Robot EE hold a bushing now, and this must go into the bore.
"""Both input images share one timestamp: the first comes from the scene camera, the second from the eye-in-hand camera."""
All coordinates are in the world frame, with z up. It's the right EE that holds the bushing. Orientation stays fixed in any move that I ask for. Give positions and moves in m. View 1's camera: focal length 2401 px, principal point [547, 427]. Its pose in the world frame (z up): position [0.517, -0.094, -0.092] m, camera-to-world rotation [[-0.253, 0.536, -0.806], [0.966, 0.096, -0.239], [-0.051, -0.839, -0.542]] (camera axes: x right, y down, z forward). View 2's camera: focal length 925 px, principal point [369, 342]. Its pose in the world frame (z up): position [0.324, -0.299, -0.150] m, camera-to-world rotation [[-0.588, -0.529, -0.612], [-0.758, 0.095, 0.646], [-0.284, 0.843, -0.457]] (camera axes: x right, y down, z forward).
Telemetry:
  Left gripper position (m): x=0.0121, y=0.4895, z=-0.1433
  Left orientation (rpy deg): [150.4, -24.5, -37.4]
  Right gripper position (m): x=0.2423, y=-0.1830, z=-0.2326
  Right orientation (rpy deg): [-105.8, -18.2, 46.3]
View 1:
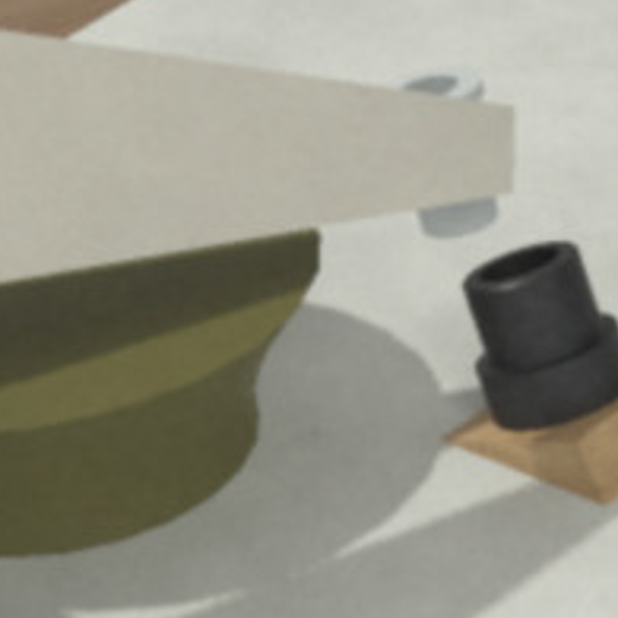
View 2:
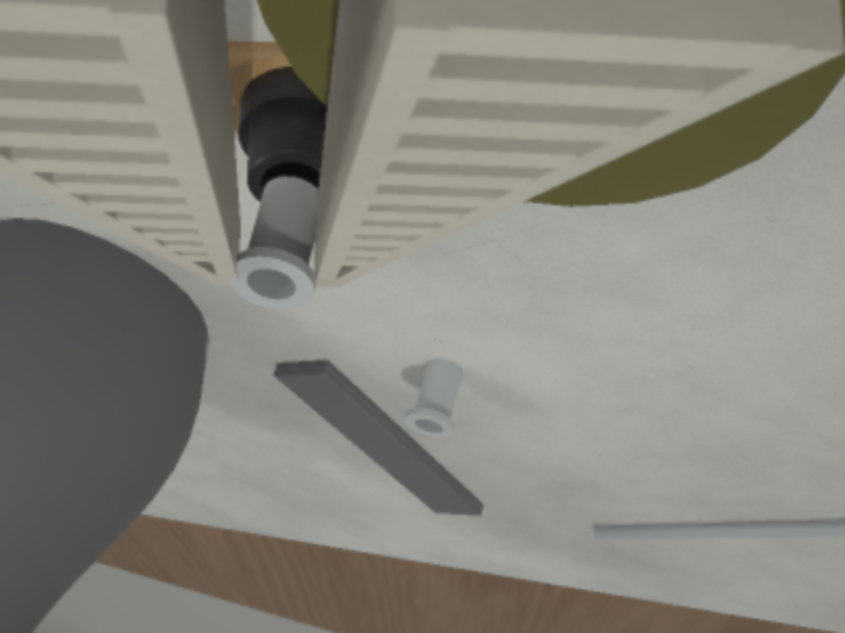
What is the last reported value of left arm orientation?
[150.4, -24.5, -37.4]

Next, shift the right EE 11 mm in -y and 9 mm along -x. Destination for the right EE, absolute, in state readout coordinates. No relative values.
x=0.2333, y=-0.1940, z=-0.2326
